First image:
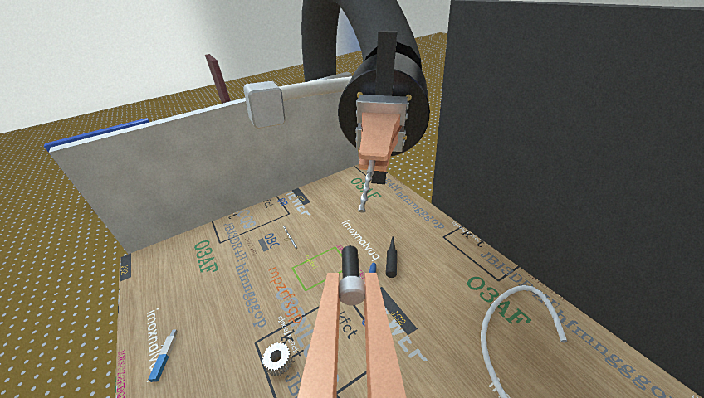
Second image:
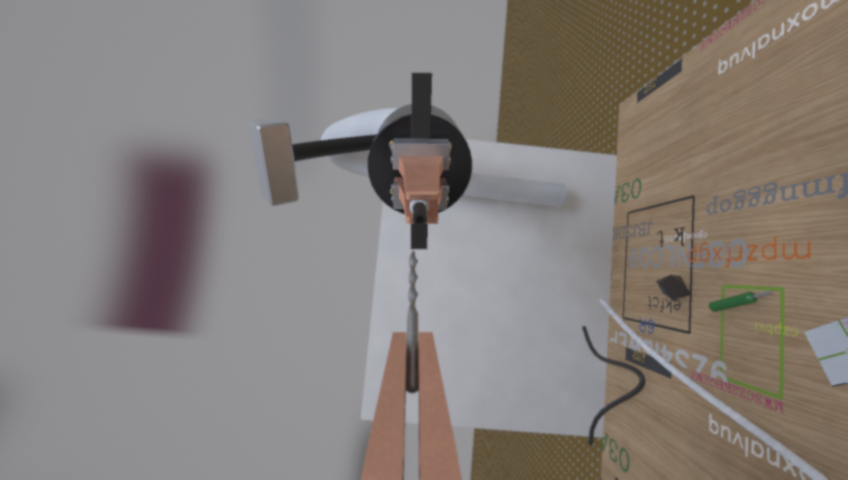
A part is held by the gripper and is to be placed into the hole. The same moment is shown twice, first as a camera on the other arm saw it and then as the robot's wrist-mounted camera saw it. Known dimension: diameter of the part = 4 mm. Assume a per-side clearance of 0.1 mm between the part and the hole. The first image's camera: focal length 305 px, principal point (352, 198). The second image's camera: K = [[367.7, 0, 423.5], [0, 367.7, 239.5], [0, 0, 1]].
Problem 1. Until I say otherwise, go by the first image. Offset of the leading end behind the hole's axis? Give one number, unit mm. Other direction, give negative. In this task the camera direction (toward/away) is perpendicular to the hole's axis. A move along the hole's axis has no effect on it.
-2.6
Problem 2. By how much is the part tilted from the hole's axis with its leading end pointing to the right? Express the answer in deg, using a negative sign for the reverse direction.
-12
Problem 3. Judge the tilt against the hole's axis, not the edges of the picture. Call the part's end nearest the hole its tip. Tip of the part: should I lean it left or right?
Right.
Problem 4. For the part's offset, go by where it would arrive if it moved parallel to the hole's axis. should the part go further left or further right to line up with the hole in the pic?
further left
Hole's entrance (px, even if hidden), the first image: (349, 251)
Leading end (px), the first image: (361, 211)
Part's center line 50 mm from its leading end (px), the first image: (372, 162)
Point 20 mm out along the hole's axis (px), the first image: (348, 221)
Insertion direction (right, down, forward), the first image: [0.05, 0.59, -0.81]
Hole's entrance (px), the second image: (420, 219)
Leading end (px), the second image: (413, 254)
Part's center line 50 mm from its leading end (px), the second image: (412, 348)
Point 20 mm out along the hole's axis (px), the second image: (420, 235)
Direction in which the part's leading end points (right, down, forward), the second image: [-0.02, -0.58, 0.81]
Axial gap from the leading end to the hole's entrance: 24.0 mm
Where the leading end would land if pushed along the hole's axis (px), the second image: (413, 232)
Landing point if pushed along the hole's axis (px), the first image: (365, 245)
